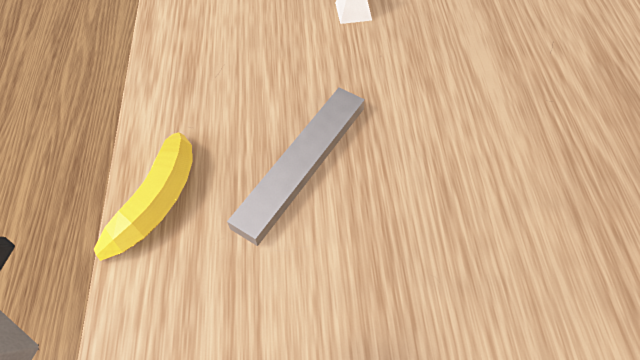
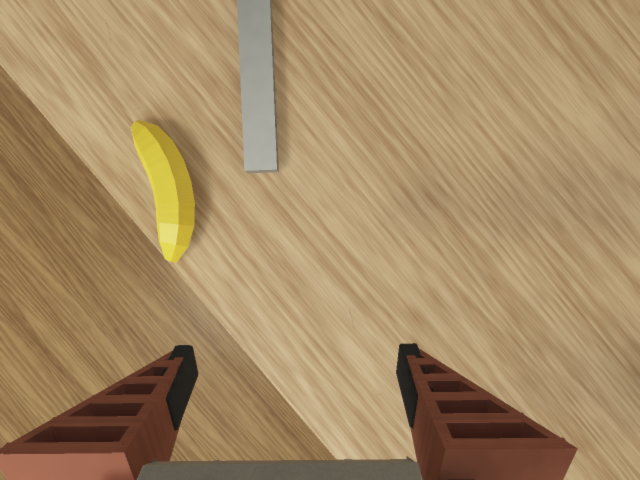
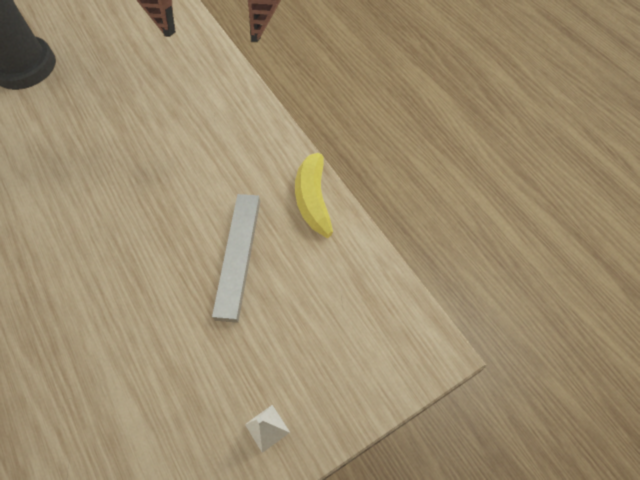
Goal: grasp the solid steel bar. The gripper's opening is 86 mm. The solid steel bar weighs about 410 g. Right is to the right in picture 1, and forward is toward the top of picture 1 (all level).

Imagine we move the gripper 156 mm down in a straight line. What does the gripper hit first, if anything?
The table
